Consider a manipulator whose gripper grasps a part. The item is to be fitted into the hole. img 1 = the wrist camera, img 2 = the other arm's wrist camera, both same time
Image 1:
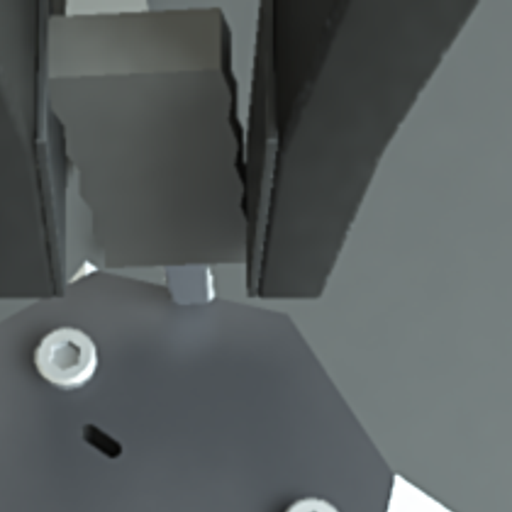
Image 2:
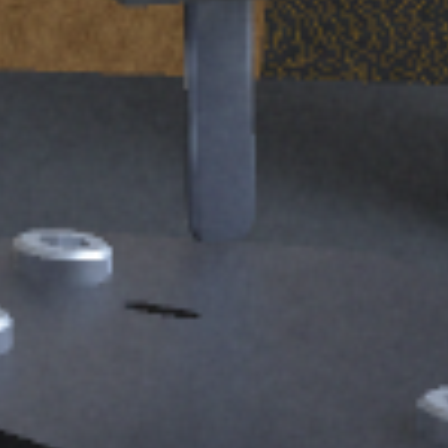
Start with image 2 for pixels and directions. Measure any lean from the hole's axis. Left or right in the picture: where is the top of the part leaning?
Left
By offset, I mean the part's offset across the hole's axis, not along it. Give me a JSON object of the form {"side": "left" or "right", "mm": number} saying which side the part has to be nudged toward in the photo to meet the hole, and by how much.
{"side": "left", "mm": 2.9}
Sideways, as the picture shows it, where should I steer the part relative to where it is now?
Further left
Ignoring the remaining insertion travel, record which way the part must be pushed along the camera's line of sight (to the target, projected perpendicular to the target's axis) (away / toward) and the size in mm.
Toward, 14.9 mm
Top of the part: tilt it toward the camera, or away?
Away
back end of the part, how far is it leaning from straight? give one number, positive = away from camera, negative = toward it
-3°
